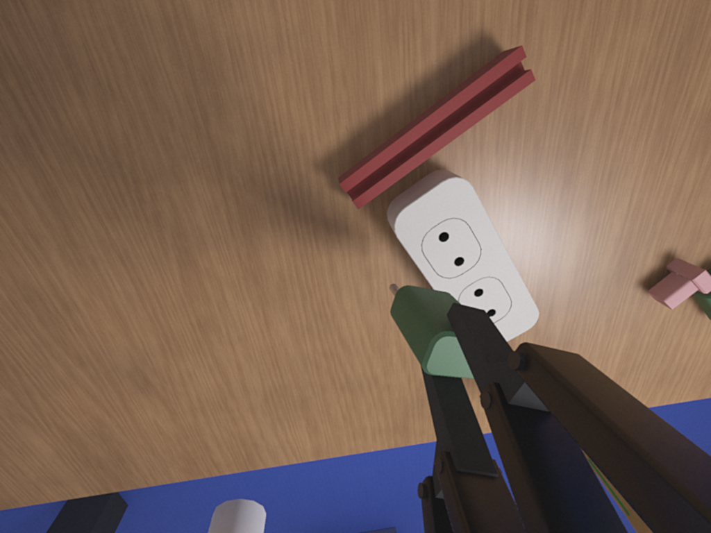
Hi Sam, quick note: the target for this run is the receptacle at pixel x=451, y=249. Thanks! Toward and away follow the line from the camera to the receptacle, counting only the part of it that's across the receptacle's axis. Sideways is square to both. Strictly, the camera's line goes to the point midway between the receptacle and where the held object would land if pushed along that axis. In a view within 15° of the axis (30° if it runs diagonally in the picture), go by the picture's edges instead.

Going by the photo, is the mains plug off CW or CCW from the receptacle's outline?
It's off 38.5° CCW.
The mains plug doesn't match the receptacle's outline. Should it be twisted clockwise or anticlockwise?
clockwise
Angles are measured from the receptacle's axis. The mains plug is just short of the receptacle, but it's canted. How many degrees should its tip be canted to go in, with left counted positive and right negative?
-8.1°
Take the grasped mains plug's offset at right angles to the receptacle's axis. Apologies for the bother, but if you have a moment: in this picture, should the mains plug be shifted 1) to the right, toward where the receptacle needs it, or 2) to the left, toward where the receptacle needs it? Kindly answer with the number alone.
1
